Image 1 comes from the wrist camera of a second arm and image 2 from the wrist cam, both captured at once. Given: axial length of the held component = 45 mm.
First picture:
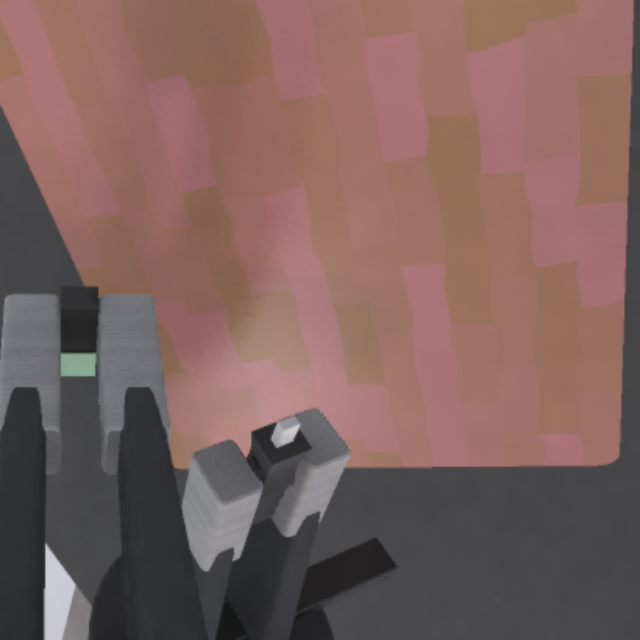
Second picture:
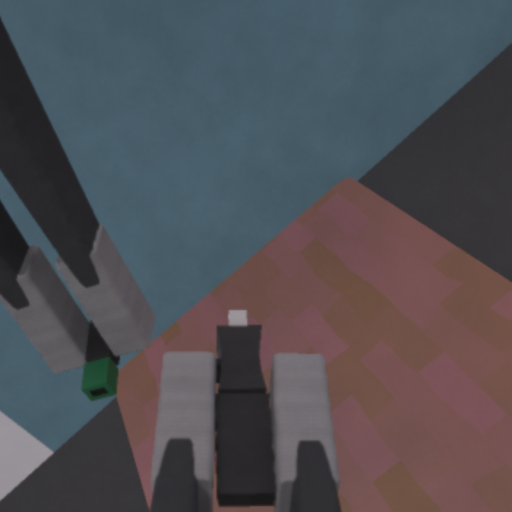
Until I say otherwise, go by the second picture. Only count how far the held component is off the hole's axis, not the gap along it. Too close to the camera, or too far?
Too close.
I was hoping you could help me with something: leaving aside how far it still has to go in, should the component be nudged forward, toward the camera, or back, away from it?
back
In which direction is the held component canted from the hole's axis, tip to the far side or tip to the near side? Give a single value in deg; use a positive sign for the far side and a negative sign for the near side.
0
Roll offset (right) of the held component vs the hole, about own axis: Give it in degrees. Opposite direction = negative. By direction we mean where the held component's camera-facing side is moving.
22
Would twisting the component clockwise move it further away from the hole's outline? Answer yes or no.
Yes
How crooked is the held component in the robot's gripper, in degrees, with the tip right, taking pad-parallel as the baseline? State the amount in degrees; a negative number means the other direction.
-2
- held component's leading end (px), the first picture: [289, 422]
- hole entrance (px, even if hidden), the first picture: [77, 364]
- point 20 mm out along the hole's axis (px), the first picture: [76, 413]
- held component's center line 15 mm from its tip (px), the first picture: [273, 458]
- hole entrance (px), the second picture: [98, 392]
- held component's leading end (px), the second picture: [237, 313]
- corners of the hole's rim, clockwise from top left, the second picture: [88, 391], [104, 387], [108, 392], [93, 397]
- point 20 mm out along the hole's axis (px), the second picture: [90, 463]
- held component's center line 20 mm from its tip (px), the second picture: [241, 386]
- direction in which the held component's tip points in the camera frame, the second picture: [-0.02, -0.73, 0.69]
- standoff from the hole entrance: 0.01 cm
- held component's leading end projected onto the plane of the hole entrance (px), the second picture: [237, 312]
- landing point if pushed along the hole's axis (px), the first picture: [289, 422]
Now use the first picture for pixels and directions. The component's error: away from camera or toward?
Toward the camera.
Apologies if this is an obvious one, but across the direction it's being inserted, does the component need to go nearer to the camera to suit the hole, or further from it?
further
